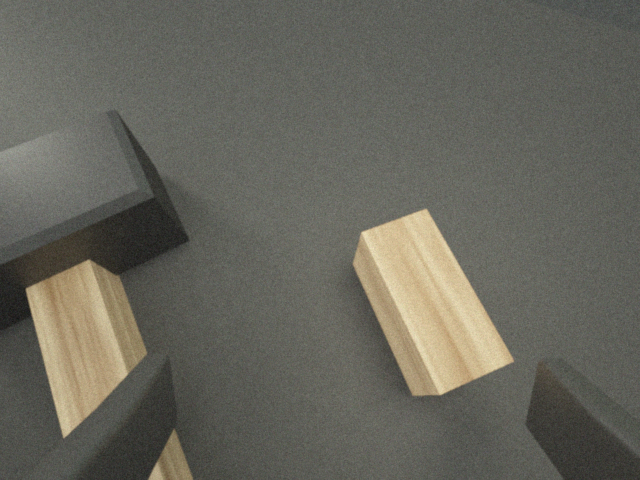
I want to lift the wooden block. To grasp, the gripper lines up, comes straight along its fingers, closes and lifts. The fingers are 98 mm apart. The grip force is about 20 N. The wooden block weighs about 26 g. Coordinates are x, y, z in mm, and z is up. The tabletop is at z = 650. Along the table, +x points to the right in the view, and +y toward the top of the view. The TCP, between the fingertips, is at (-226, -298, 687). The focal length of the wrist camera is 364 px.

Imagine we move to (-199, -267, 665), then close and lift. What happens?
It's held firmly, and lifts cleanly.

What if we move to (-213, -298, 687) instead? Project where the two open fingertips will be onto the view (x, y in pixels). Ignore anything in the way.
(222, 390) and (579, 394)

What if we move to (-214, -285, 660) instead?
(242, 352) and (517, 355)

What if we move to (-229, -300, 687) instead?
(160, 398) and (521, 401)

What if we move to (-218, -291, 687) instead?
(207, 361) and (554, 365)
